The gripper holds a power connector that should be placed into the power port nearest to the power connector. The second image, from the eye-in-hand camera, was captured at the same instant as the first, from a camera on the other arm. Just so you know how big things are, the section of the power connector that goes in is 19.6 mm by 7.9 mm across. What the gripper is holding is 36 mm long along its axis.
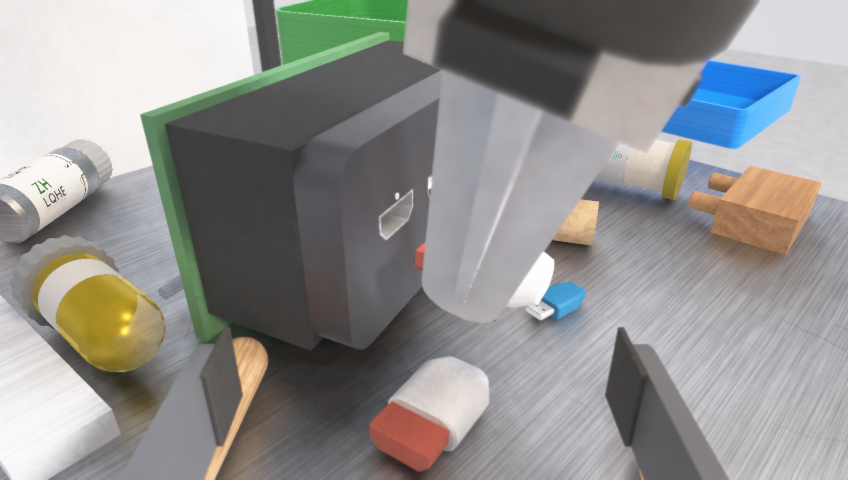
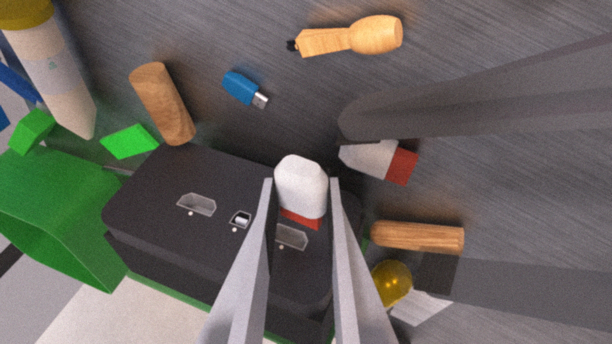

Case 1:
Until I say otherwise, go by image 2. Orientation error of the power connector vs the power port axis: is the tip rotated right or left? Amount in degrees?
1 deg left

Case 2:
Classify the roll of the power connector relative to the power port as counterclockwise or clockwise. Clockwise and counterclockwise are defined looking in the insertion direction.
clockwise

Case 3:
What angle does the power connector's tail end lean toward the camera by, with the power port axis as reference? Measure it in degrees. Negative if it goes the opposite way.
-1
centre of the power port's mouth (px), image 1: (397, 216)
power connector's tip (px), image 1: (429, 249)
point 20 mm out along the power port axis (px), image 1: (454, 230)
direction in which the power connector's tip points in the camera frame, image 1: [-0.89, -0.25, 0.38]
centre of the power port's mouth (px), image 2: (287, 235)
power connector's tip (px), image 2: (302, 216)
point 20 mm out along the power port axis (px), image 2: (284, 213)
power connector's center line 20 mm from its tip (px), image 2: (301, 190)
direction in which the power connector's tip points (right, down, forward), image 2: [0.02, 0.66, 0.75]
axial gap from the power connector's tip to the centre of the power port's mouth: 15 mm
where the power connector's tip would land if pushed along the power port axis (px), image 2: (303, 233)
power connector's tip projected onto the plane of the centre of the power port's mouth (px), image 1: (386, 238)

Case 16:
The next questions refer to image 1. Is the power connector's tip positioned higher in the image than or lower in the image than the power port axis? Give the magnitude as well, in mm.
8 mm lower
